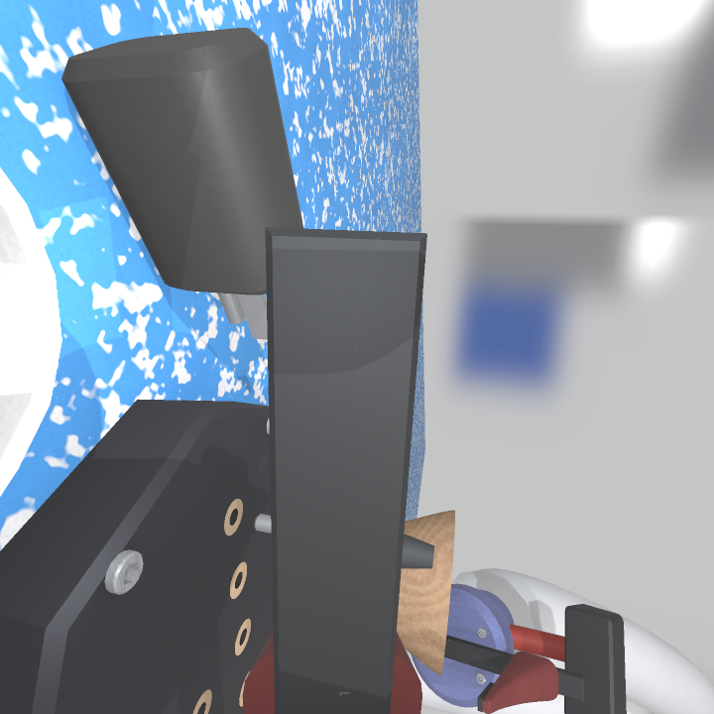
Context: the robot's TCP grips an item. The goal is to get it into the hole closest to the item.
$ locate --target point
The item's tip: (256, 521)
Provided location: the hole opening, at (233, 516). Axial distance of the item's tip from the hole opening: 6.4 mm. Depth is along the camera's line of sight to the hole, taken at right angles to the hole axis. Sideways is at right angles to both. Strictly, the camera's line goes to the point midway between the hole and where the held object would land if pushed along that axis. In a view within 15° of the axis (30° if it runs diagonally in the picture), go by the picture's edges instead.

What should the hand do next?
It's lined up and straight, so guide it straight in.
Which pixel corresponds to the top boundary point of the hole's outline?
(236, 508)
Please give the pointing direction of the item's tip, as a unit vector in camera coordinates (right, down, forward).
[-0.97, -0.10, 0.23]
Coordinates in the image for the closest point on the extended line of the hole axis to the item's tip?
(256, 521)
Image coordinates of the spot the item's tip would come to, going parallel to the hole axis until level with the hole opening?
(233, 516)
